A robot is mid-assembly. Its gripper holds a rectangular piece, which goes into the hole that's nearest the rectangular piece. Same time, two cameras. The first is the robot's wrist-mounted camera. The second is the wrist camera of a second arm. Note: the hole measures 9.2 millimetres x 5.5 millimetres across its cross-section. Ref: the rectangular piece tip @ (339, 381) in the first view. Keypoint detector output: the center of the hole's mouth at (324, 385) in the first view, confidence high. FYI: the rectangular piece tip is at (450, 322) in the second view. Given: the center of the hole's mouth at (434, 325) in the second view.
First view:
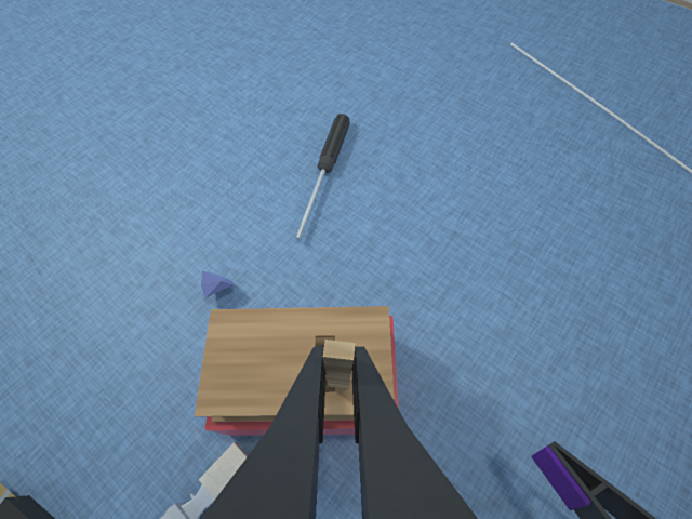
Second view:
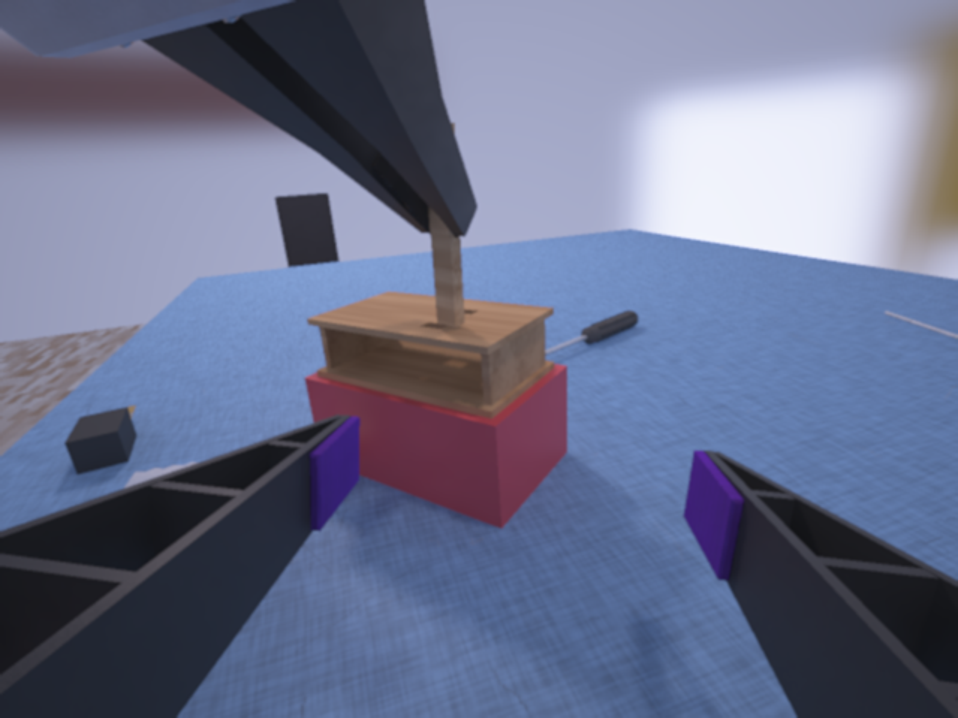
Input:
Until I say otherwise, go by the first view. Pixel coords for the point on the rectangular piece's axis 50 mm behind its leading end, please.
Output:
(339, 358)
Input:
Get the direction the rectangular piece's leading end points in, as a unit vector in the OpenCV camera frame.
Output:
[-0.02, 0.42, 0.91]
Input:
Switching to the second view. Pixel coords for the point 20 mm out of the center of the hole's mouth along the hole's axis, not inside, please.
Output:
(428, 269)
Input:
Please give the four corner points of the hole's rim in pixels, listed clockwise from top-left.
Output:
(419, 326), (429, 322), (449, 324), (440, 329)
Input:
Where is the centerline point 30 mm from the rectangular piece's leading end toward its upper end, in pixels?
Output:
(445, 236)
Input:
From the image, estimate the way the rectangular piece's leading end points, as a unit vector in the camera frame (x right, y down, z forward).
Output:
[0.04, 0.91, 0.40]
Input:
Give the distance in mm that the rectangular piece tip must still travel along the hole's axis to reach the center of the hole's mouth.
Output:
1.4 mm
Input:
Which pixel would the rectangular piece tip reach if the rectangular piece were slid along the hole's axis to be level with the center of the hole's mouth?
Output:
(451, 326)
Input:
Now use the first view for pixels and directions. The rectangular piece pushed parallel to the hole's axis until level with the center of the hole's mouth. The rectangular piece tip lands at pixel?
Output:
(339, 382)
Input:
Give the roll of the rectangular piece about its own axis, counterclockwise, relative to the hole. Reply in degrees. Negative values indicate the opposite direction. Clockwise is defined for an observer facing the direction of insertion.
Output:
-6
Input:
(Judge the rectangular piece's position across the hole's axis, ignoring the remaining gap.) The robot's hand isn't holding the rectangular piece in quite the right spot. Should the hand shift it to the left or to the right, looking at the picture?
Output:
It should shift it to the left.
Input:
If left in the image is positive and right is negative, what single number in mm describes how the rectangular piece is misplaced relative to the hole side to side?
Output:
-6.4 mm
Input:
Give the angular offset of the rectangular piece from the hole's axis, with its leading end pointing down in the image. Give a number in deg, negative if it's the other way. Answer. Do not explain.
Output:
-2
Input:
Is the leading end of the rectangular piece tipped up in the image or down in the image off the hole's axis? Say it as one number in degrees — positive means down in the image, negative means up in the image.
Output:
-2
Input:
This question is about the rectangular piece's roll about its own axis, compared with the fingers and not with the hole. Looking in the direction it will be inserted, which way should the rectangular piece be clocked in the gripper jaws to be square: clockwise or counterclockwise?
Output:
Counterclockwise
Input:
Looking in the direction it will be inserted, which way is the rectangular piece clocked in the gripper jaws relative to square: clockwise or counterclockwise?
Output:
Clockwise
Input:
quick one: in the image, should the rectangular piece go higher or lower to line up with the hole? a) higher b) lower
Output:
b
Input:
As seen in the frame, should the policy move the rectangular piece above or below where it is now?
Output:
Below
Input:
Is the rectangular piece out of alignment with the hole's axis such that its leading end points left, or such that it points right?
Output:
left
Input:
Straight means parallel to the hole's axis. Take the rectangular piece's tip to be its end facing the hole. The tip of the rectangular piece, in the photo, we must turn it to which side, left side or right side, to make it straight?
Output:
right
